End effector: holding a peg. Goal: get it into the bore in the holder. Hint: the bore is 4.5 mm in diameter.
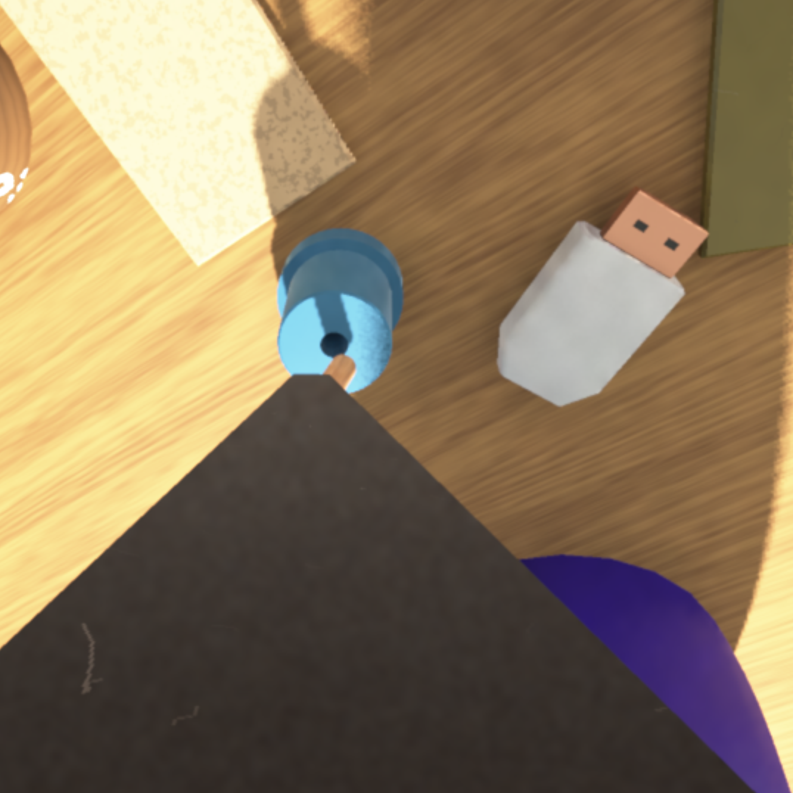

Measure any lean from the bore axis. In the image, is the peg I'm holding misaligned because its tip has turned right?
Yes

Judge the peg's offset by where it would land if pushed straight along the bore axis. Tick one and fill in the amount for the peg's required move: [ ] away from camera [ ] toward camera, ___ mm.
Toward camera, 2.4 mm

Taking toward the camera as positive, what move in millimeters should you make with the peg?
2.4 mm

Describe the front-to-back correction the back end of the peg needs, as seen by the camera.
Leaning away from the camera

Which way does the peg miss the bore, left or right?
right
